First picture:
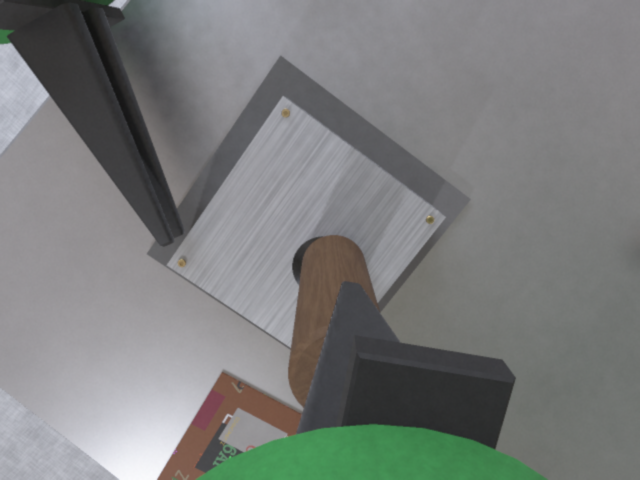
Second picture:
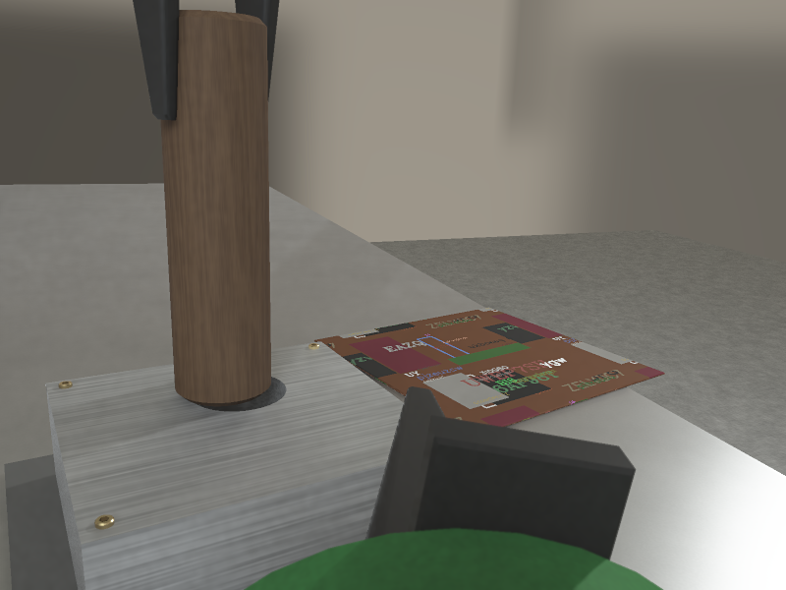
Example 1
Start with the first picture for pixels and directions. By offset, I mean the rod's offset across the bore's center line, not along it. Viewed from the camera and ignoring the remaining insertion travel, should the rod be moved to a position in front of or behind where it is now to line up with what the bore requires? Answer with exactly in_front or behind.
behind
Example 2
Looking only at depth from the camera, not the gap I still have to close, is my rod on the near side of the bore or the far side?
It's on the near side.
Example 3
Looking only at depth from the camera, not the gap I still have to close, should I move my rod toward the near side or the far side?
Toward the far side.
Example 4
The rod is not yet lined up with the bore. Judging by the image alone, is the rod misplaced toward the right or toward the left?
Toward the right
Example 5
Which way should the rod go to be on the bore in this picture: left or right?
left
